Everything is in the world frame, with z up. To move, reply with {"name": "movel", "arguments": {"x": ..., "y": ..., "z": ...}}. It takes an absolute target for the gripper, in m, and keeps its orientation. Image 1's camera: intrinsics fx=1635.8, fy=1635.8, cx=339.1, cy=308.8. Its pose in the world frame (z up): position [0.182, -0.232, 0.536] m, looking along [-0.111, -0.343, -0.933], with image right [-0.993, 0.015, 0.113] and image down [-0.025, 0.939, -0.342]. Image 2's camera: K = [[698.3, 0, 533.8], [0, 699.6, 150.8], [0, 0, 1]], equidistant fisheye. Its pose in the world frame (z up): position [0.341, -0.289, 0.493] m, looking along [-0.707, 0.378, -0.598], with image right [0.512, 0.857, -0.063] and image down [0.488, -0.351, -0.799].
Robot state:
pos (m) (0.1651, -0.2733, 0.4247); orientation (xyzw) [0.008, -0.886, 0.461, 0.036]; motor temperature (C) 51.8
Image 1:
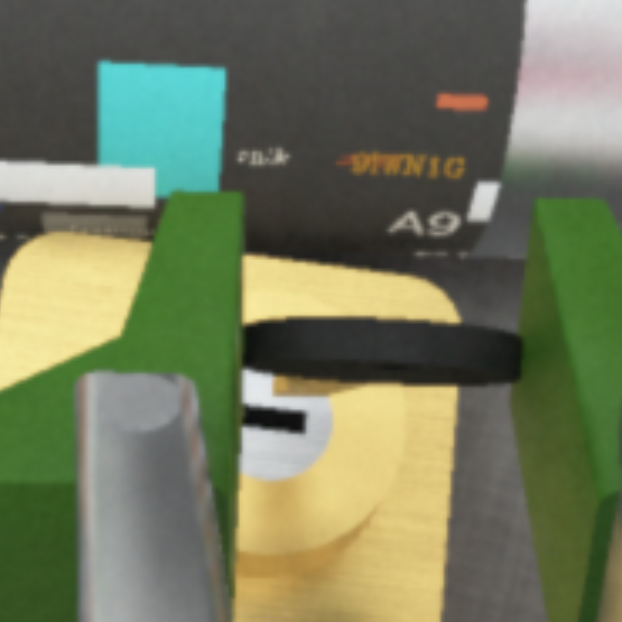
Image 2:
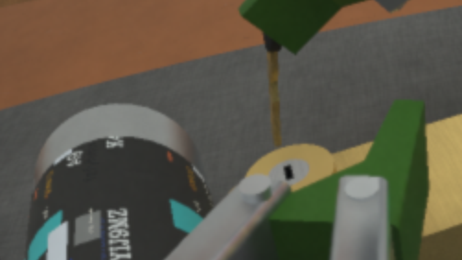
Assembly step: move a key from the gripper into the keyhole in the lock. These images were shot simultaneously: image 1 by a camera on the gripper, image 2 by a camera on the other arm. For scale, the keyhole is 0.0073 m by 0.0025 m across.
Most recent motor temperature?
51.8 C
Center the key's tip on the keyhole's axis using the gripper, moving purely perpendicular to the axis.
{"name": "movel", "arguments": {"x": 0.1656, "y": -0.2729, "z": 0.4247}}
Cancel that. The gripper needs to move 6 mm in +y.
{"name": "movel", "arguments": {"x": 0.1651, "y": -0.2673, "z": 0.4247}}
